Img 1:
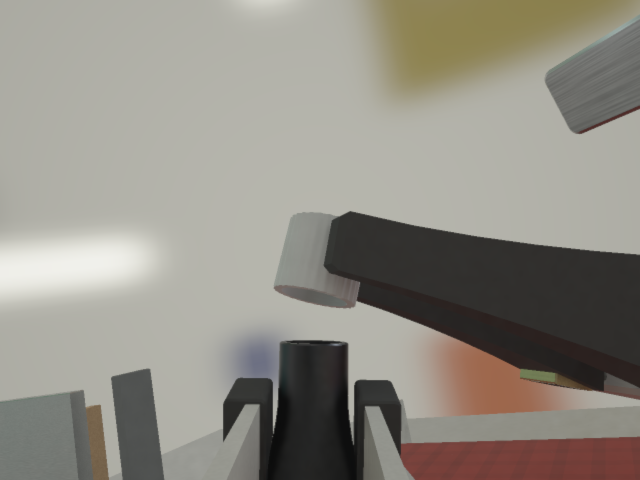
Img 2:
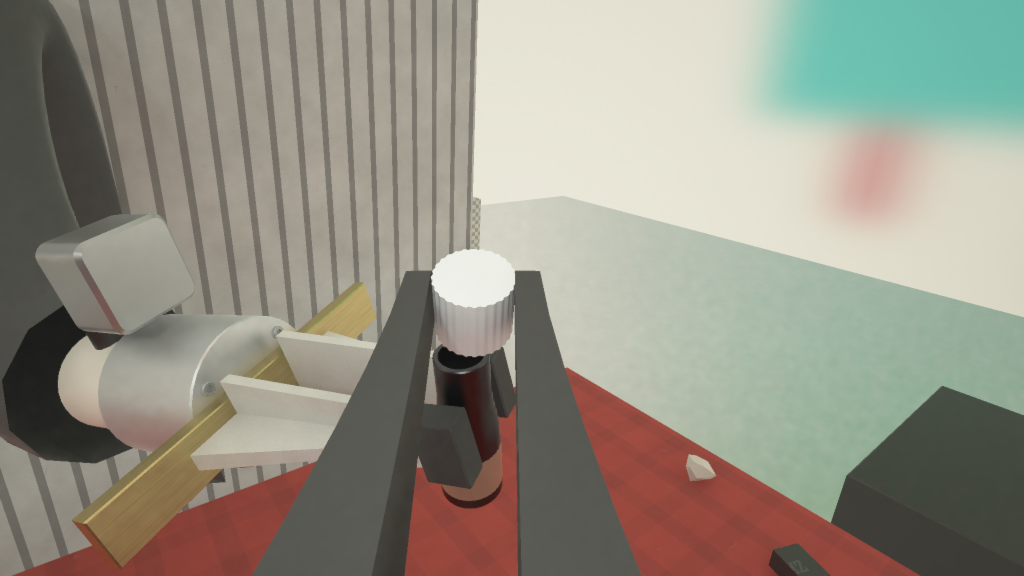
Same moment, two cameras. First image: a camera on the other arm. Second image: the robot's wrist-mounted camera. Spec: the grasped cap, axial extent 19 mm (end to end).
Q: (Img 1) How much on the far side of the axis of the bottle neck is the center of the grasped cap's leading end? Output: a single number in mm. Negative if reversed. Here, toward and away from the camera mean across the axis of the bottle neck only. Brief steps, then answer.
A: Img 1: leading end at (314, 297), bottle neck at (314, 341)
Img 2: leading end at (473, 326), bottle neck at (460, 354)
Let g be the gap along the axis, d the offset away from img 1's camera, and s the offset to the right in img 1
s ≈ -0.2 mm
In img 1 it looks 11.0 mm out along the axis: 1.0 g + 0.06 d = 11.0
In img 2 it looks 4.2 mm across the axis (right is positive): 0.89 d - 0.45 s = 4.2
Solving: g = 10.7 mm, d = 4.6 mm
So: +4.6

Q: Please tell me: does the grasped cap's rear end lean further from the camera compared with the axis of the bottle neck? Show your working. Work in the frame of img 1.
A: If it were straight, the grasped cap would be seen about 92° from end-on
It's seen about 100° from end-on
Its rear end leans 100 - 92 = 8° further from the camera, so its leading end points nearer to the camera
So: yes

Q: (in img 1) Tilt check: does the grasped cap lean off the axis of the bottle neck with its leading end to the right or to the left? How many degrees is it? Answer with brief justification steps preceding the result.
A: Leading end at (314, 297)
10 mm back along its center line: (322, 259)
If it were straight, that would be at (314, 257)
The difference has a component of 7.9 px to the right
At about 3.91 px/mm, that's 7.9 / 3.91 = 2.0 mm
Its rear end leans asin(2.0 / 10) = 12° that way, so its leading end points to the left
So: 12 degrees left
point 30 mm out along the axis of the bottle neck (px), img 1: (316, 218)
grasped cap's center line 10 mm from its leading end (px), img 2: (473, 300)
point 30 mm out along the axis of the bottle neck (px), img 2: (452, 262)
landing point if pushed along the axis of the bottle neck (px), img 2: (476, 356)
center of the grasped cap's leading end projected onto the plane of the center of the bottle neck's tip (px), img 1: (313, 340)

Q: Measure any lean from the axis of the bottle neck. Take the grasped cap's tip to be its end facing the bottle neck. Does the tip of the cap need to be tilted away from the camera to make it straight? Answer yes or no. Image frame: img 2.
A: no

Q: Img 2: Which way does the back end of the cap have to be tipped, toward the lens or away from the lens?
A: Away from the lens
